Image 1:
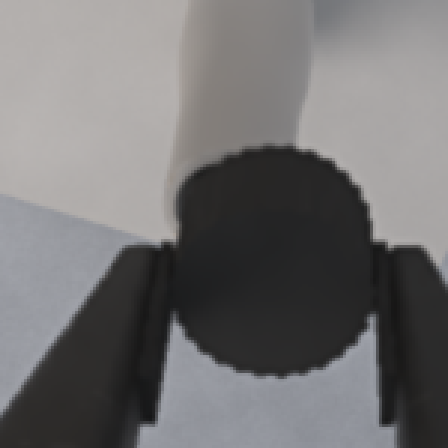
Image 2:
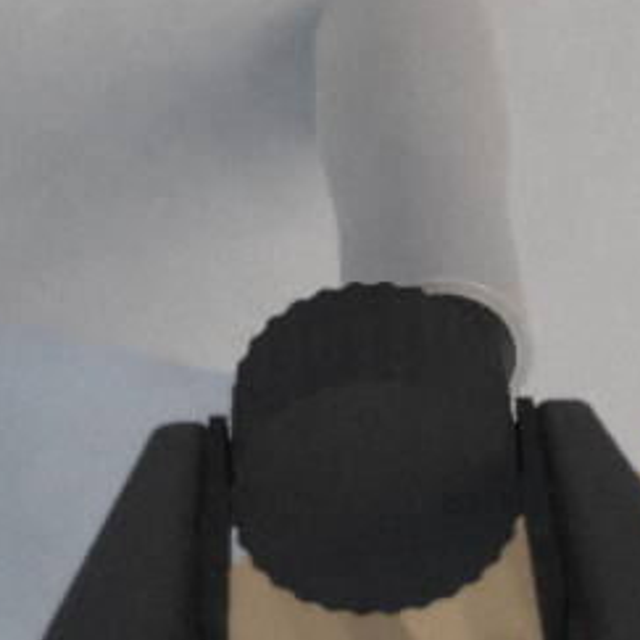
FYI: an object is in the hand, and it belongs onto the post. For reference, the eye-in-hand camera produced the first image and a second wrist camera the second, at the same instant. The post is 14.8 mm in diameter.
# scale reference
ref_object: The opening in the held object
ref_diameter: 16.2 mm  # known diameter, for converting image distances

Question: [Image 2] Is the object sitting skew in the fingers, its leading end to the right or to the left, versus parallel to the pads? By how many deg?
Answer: 0°

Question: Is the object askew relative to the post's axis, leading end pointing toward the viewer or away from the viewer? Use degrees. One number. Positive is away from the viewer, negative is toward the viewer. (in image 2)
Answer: 0

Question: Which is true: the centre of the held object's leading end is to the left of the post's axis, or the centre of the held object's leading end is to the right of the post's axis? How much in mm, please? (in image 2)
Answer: 5.5 mm left

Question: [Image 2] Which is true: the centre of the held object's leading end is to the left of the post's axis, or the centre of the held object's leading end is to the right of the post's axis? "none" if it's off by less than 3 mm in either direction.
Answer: Left

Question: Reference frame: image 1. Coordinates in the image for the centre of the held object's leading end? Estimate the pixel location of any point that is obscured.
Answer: [276, 229]

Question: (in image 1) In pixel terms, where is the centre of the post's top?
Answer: [228, 209]

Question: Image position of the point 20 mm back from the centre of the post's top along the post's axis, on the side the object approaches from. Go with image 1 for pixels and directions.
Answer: [217, 312]

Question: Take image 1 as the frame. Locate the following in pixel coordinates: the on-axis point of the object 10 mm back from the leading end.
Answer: [273, 280]

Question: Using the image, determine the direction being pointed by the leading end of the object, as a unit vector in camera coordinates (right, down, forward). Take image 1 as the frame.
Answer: [0.00, -0.58, 0.81]

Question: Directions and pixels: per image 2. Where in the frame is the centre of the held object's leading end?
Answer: [370, 399]

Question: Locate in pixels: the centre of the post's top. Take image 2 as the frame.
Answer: [438, 359]

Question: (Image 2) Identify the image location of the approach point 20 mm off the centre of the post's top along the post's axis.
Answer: [456, 517]

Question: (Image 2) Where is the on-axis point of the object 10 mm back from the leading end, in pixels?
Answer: [375, 478]

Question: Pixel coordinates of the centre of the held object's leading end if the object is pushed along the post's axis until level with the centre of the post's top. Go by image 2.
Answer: [368, 365]

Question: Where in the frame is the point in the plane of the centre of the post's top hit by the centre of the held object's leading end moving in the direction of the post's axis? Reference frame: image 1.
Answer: [277, 208]

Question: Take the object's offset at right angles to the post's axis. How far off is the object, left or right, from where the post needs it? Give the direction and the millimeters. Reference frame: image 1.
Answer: 5.4 mm right

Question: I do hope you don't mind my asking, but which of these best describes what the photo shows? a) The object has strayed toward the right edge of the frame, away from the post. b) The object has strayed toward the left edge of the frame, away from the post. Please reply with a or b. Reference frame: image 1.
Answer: a
